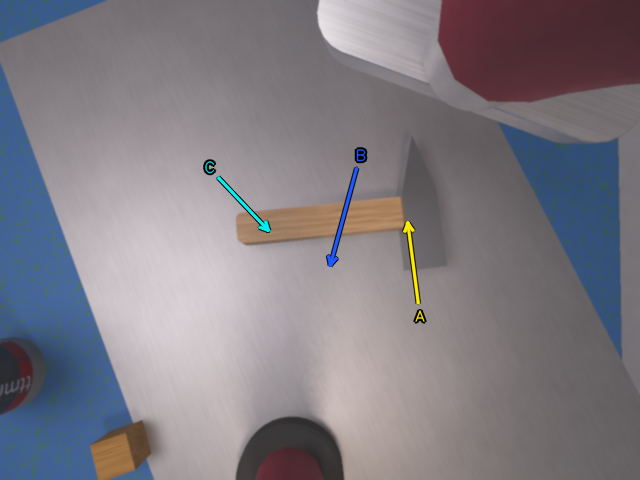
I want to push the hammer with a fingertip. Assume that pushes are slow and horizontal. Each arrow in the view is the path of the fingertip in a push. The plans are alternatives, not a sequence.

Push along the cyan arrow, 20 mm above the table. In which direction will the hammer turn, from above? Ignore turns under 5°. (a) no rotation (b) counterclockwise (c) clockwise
b

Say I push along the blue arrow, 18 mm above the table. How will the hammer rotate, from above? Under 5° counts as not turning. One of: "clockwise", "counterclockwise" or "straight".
counterclockwise
